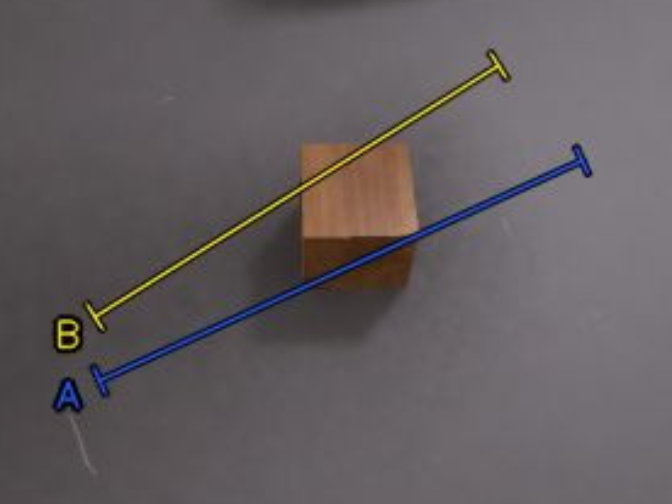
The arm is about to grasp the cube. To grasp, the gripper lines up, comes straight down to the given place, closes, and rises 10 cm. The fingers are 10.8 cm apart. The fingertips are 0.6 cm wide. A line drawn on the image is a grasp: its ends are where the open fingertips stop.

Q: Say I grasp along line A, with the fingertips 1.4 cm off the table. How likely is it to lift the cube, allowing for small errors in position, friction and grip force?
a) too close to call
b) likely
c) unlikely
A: c
